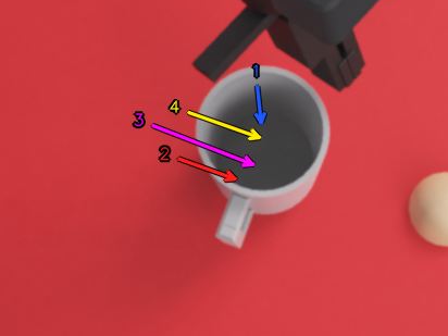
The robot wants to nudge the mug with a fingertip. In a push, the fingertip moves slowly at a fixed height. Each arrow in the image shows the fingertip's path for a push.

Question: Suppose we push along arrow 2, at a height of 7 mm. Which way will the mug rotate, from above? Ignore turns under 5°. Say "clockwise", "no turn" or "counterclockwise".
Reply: counterclockwise
